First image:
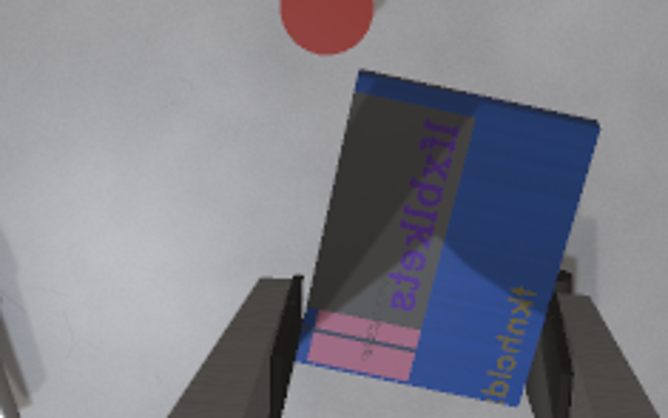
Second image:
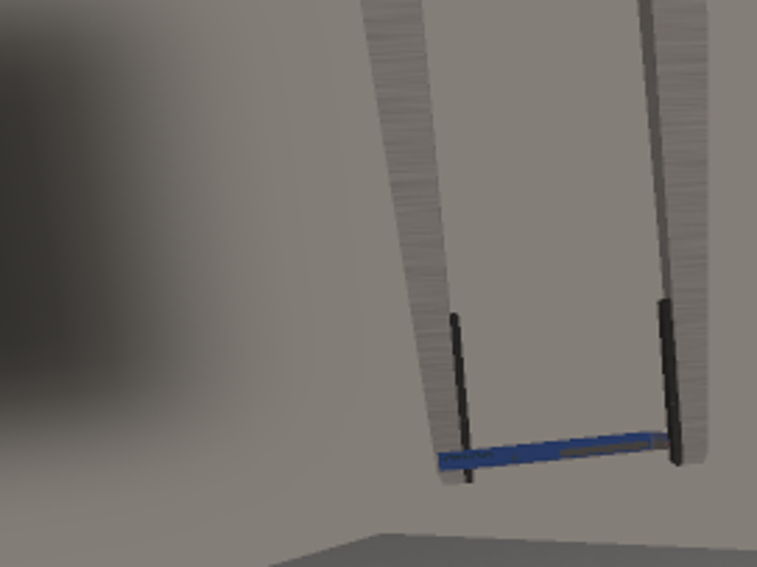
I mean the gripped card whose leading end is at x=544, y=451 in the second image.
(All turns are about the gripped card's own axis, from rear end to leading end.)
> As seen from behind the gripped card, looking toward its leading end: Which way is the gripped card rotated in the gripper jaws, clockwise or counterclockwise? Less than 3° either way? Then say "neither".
neither
